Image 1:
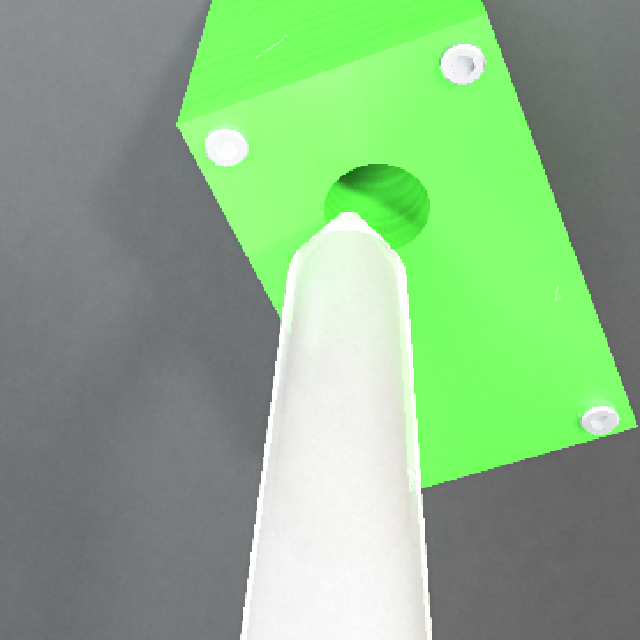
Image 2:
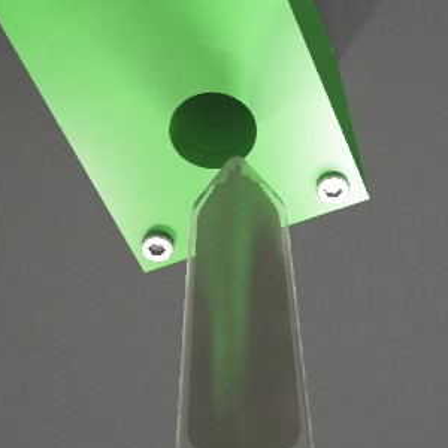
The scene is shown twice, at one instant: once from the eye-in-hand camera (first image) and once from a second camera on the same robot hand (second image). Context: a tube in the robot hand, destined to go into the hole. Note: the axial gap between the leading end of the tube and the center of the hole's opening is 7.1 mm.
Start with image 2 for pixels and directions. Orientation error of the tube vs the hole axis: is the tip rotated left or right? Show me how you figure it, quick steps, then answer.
Tip at (237, 165)
30 mm back along its center line: (240, 297)
If it were straight, that would be at (231, 285)
The difference has a component of 9.9 px right
At about 7.21 px/mm, that's 9.9 / 7.21 = 1.4 mm
Its rear end leans asin(1.4 / 30) = 3° that way, so its tip points left
So: Left

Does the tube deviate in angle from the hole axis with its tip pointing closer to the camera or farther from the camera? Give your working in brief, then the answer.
If it were straight, the tube would be seen about 33° from end-on
It's seen about 37° from end-on
Its rear end leans 37 - 33 = 4° farther from the camera, so its tip points closer to the camera
So: Closer

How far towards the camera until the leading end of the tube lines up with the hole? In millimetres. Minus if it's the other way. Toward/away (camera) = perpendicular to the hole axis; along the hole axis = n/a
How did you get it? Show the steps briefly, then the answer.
Image 2: tip at (237, 165), hole at (213, 131)
Image 1: tip at (348, 222), hole at (377, 209)
Let g be the gap along the axis, d the offset away from image 2's camera, and s the offset to the right in image 2
s ≈ 4.7 mm
In image 2 it looks 5.4 mm out along the axis: 0.51 g + 0.86 d - 0.03 s = 5.4
In image 1 it looks 1.6 mm out along the axis: 0.58 g - 0.8 d - 0.14 s = 1.6
Solving: g = 7.0 mm, d = 2.3 mm
So: 2.3

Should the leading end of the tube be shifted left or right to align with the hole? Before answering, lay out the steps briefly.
Tip at (237, 165), hole at (213, 131)
Gap along the axis ≈ 7.1 mm
Pushed straight in, it lands at (237, 144)
Its miss has a component of 25.8 px right
Scale that way ≈ 5.47 px/mm
Offset = 25.8 / 5.47 = 4.7 mm
So: Left
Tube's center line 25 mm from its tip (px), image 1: (345, 338)
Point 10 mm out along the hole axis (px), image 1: (380, 250)
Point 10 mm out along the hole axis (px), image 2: (209, 161)
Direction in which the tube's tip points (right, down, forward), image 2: [-0.04, -0.46, 0.89]
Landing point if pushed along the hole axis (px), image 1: (347, 194)

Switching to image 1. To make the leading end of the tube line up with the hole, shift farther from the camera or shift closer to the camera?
Farther
